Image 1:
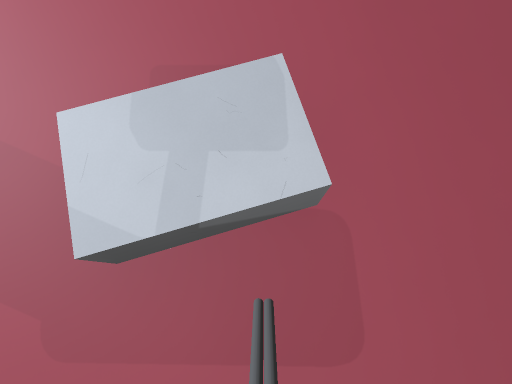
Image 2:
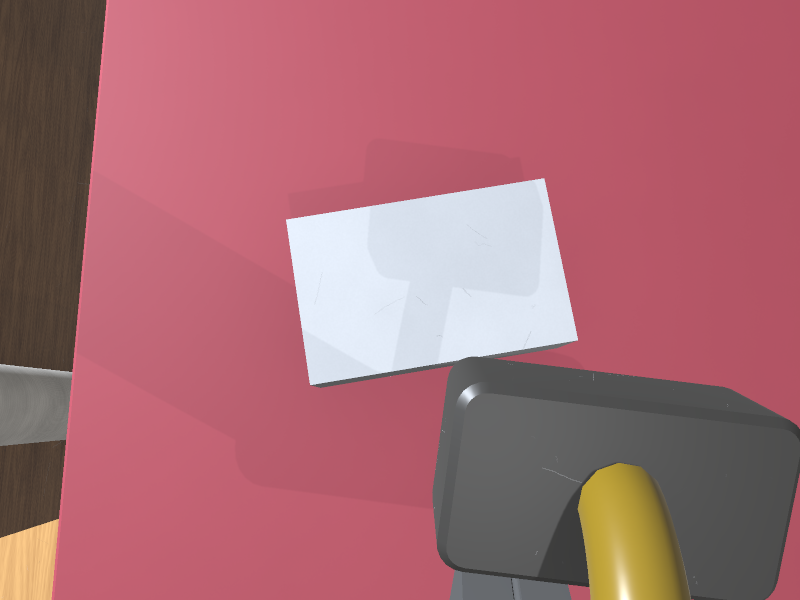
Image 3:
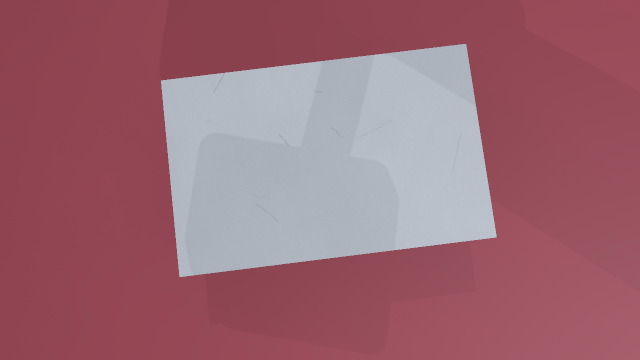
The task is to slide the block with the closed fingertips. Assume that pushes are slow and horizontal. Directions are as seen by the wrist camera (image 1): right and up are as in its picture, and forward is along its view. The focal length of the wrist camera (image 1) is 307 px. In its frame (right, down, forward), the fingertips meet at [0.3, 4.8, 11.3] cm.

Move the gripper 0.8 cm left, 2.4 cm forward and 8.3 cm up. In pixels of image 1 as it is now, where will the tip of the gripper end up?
[245, 114]

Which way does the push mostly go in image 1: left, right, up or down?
up

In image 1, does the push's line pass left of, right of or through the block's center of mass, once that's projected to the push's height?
Right of it

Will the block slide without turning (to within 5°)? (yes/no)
no

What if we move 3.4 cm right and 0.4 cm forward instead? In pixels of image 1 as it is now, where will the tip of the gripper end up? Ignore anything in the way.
[352, 319]

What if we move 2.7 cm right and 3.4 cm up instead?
[337, 229]

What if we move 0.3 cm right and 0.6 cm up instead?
[270, 305]
